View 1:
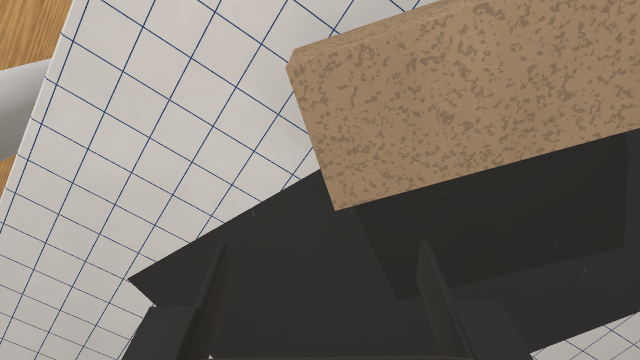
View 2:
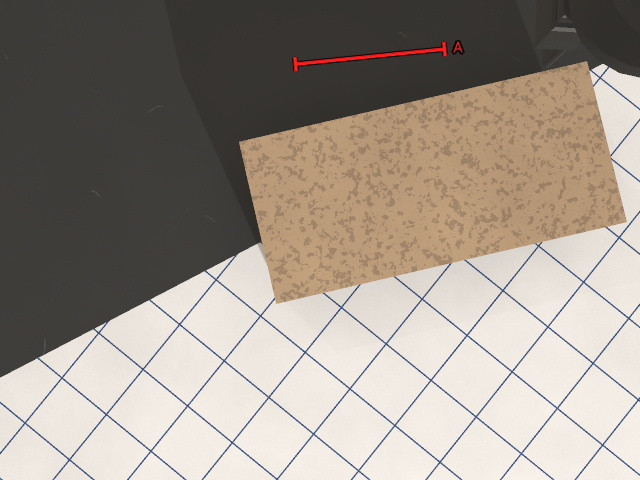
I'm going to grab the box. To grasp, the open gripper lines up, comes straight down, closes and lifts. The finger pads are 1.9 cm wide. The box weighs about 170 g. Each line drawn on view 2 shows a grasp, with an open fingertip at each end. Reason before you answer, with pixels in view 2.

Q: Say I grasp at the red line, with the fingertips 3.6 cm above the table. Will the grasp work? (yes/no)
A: Open fingertips: [295, 64] and [444, 49]
Way in: clear.
Between the pads: nothing. They close 1.6 cm to the side of it.
Answer: no
